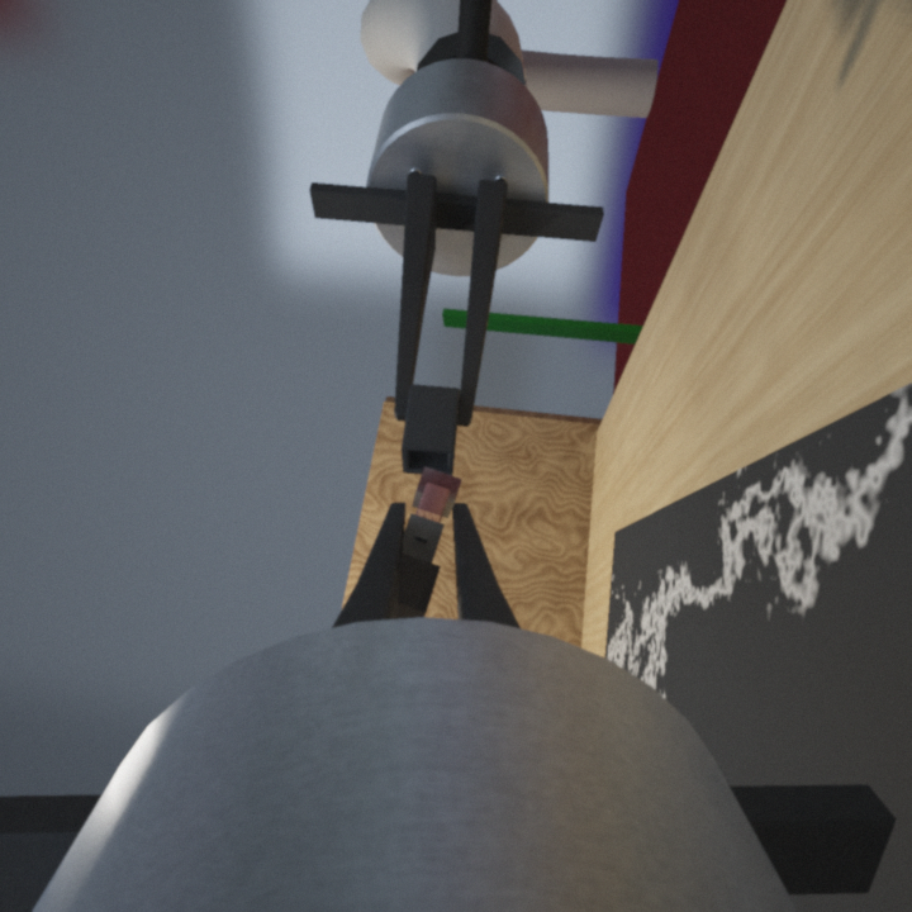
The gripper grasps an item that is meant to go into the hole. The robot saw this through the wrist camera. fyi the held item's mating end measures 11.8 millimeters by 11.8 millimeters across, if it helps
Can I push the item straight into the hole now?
No. Swing the item's rear end 11.6 degrees right, pivoting on its tip. Twist it 7.5 degrees counterclockwise, as seen from its rear end. Move the item 4.5 mm left and 0.8 mm farther from the camera. Then guide it straight in.
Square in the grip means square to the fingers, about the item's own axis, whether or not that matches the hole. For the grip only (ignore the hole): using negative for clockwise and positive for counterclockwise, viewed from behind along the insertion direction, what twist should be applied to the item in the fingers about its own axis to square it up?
7.4°
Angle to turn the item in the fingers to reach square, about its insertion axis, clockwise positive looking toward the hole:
-7.4°
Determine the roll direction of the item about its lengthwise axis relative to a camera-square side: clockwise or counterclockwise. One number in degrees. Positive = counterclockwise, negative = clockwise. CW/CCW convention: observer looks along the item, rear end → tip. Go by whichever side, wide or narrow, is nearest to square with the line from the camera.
0.0
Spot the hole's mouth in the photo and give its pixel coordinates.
[427, 462]
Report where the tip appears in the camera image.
[440, 480]
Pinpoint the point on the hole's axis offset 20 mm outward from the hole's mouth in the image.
[421, 521]
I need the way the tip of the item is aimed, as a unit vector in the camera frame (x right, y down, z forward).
[0.27, -0.83, 0.49]
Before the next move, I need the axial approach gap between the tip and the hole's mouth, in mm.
6.3 mm
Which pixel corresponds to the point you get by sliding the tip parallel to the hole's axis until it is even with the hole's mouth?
[442, 463]
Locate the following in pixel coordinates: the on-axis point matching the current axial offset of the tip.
[425, 480]
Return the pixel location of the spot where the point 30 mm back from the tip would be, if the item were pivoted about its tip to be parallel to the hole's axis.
[431, 575]
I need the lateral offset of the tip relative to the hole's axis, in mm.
4.6 mm
